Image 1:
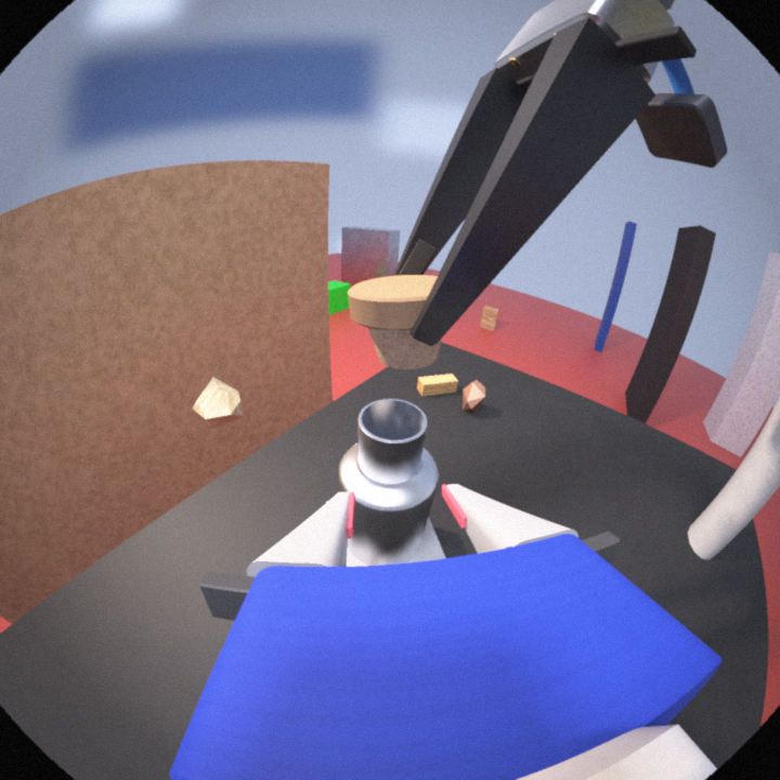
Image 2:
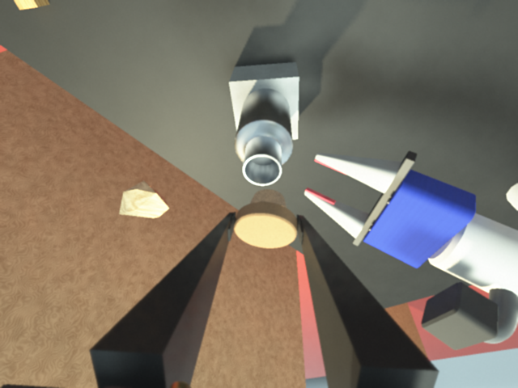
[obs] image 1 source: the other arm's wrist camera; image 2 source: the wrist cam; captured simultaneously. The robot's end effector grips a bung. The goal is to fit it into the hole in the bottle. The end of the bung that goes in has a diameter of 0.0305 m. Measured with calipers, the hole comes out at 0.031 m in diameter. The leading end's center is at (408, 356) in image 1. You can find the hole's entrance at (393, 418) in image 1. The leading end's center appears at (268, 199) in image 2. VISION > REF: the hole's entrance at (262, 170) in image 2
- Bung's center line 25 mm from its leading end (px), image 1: (405, 296)
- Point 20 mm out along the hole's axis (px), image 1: (395, 384)
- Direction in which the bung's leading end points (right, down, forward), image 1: [0.06, 0.86, 0.51]
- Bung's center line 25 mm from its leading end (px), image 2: (265, 227)
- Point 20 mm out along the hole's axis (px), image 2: (261, 186)
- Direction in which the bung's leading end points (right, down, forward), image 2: [0.12, -0.76, 0.64]
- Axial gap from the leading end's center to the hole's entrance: 3.80 cm
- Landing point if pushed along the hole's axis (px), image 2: (269, 168)
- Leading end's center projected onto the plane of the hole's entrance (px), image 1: (401, 427)

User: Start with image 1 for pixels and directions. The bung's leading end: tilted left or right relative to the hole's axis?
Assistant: Right

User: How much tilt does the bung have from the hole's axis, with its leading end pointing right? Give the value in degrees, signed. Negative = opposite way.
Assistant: +7

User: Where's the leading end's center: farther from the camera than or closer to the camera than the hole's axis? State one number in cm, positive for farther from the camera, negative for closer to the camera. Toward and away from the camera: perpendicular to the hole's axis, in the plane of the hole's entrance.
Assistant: -0.58

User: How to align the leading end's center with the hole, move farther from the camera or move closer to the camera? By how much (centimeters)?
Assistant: Farther, 0.58 cm

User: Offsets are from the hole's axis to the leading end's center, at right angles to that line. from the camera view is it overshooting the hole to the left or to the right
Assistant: to the right

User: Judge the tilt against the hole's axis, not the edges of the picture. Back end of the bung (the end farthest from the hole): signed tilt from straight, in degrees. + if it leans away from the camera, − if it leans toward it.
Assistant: 2°

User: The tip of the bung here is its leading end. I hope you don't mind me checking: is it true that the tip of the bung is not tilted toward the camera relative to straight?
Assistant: No
